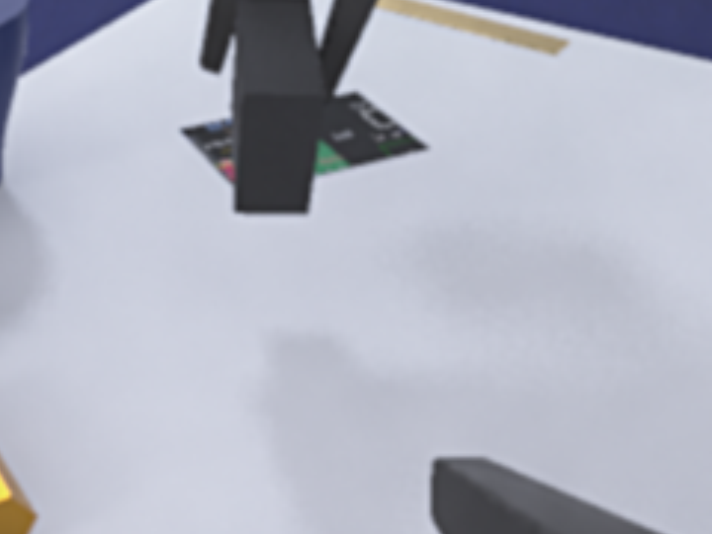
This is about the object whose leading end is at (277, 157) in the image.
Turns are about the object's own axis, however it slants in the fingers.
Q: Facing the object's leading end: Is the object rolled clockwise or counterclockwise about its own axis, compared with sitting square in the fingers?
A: counterclockwise
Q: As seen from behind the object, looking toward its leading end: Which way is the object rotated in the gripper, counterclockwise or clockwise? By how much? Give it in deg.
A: clockwise, 15.4 deg
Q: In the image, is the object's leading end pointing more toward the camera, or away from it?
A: toward
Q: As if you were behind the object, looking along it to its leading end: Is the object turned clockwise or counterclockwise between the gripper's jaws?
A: clockwise
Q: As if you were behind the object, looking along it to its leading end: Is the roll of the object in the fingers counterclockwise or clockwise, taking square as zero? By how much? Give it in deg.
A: clockwise, 15.4 deg
